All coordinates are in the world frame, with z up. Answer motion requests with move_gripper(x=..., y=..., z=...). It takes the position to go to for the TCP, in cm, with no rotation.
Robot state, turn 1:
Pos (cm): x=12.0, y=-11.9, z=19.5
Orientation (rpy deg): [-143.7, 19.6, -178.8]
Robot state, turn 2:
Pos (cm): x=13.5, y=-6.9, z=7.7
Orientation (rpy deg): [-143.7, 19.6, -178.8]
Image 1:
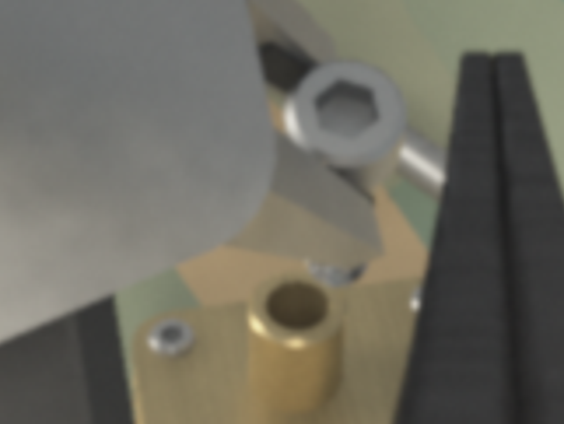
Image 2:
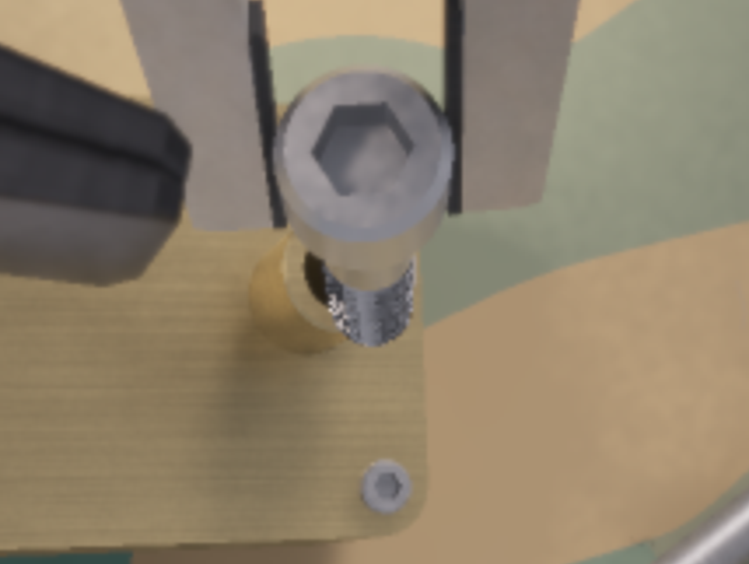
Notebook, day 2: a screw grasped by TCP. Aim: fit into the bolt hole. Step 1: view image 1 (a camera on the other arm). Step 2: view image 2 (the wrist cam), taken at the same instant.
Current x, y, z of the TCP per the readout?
x=13.5, y=-6.9, z=7.7
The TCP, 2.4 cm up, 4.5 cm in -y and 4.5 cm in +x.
move_gripper(x=18.0, y=-11.4, z=10.1)
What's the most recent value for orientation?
[-143.7, 19.6, -178.8]
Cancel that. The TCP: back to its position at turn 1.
move_gripper(x=12.0, y=-11.9, z=19.5)
